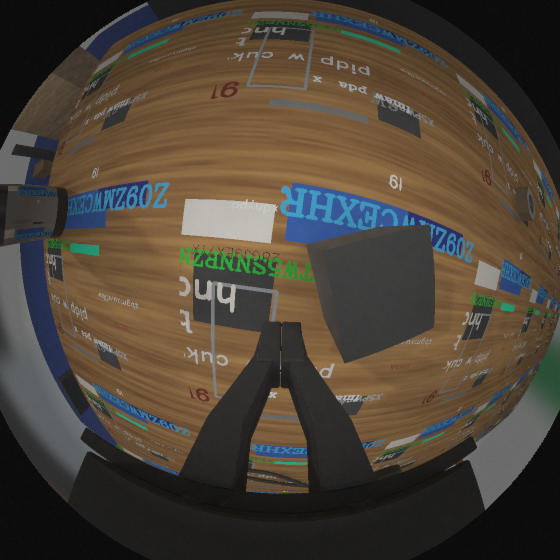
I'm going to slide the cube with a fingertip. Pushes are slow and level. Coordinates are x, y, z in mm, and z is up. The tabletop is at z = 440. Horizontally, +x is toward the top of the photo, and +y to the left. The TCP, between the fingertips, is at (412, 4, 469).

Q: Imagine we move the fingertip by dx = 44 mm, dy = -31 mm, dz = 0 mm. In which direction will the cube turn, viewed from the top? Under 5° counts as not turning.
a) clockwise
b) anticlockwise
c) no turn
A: a
